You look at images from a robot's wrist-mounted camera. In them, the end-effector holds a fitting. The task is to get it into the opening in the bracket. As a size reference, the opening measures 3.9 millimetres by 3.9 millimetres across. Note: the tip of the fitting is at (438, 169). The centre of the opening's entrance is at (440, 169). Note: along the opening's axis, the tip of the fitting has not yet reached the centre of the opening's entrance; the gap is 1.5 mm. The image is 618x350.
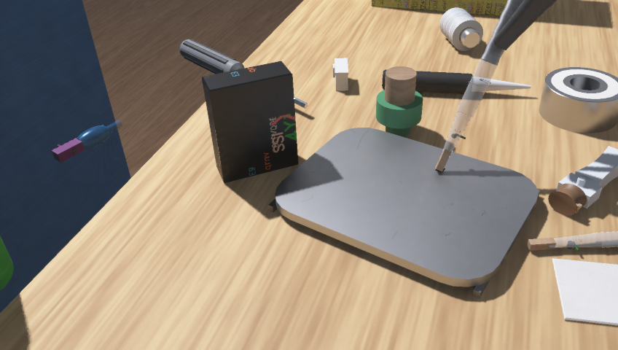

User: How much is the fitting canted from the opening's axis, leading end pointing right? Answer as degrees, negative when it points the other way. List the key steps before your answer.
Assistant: Leading end at (438, 169)
50 mm back along its center line: (480, 79)
If it were straight, that would be at (447, 83)
The difference has a component of 33.7 px right
At about 2.12 px/mm, that's 33.7 / 2.12 = 15.9 mm
Its back end leans asin(15.9 / 50) = 19° that way, so its leading end points left
Final answer: -19
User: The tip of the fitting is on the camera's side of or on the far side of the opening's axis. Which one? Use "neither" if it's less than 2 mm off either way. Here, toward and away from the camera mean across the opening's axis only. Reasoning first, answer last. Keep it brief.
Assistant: Leading end at (438, 169), opening at (440, 169)
Gap along the axis ≈ 1.5 mm
Pushed straight in, it lands at (438, 172)
Its miss has a component of 3.1 px towards the camera
Scale that way ≈ 1.1 px/mm
Offset = 3.1 / 1.1 = 2.8 mm
Final answer: camera's side
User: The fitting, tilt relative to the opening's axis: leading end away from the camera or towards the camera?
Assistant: towards
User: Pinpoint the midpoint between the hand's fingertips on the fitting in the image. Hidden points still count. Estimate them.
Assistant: (502, 37)
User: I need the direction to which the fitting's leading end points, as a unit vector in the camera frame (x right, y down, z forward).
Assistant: [-0.38, 0.91, 0.18]
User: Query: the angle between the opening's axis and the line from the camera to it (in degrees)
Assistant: 55
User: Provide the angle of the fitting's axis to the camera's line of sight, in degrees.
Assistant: 85
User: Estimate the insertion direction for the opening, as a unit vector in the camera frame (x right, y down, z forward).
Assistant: [0.04, 0.81, 0.59]
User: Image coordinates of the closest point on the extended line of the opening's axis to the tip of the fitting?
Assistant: (440, 167)
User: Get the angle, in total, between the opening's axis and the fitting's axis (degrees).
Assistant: 35
